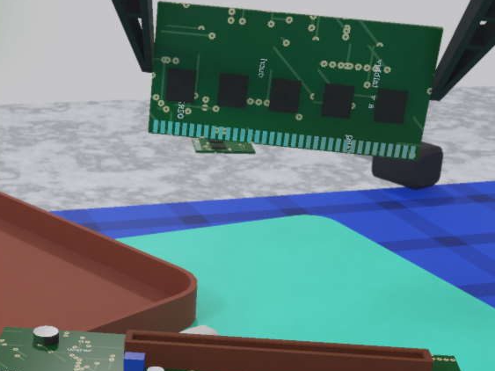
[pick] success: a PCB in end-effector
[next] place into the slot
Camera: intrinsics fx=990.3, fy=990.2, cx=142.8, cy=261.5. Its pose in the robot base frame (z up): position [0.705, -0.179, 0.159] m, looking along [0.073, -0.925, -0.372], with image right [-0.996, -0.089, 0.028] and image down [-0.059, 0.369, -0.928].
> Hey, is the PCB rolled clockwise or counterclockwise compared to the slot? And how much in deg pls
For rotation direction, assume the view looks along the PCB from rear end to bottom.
1° clockwise

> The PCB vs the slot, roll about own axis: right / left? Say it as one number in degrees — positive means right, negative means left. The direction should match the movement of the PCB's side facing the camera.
-1

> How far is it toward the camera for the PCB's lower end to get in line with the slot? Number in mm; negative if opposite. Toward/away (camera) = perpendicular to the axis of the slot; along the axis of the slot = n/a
31.6

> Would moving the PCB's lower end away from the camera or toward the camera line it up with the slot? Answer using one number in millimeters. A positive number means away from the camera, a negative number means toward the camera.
-31.6

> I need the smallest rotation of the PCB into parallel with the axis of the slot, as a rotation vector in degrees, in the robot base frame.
[3, 3, 0]

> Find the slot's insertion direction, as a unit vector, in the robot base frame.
[0.00, 0.00, -1.00]

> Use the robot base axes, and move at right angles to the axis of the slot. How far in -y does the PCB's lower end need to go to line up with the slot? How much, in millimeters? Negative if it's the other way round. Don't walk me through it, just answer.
-31.8

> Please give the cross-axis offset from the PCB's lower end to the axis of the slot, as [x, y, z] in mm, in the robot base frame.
[-1.2, 31.8, 0.0]

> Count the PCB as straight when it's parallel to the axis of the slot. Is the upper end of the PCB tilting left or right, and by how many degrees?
Right, 3 degrees

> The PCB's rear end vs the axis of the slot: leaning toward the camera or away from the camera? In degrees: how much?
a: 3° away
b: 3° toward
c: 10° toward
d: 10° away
b

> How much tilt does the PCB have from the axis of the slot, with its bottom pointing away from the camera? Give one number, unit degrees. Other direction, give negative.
3

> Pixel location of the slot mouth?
[276, 345]

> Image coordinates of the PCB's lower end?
[281, 146]

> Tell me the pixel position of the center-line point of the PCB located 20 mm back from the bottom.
[291, 74]

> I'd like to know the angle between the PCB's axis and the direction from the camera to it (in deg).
72

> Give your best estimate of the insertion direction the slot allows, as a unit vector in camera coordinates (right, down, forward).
[-0.03, 0.93, 0.37]

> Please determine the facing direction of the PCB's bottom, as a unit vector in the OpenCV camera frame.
[-0.07, 0.90, 0.43]

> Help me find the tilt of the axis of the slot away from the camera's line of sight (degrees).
64

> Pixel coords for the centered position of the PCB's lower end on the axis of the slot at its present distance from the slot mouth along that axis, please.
[291, 180]

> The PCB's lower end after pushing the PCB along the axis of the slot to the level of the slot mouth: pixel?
[268, 296]
